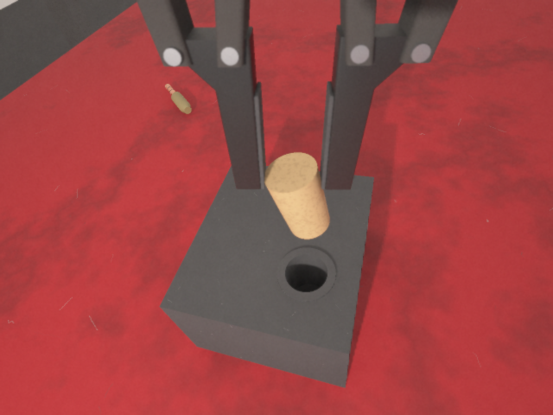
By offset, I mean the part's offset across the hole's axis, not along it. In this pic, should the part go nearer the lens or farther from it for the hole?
Nearer

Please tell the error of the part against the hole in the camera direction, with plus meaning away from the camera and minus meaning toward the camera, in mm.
+10.5 mm

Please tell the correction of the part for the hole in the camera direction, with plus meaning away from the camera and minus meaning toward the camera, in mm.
-10.5 mm

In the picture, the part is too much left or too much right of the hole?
Too much right

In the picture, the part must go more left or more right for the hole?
More left

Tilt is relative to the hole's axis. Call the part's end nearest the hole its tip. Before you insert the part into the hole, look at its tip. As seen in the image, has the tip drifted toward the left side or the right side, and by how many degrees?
The right side, 10 degrees

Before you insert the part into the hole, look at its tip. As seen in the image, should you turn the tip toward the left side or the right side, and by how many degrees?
The left side, 10 degrees
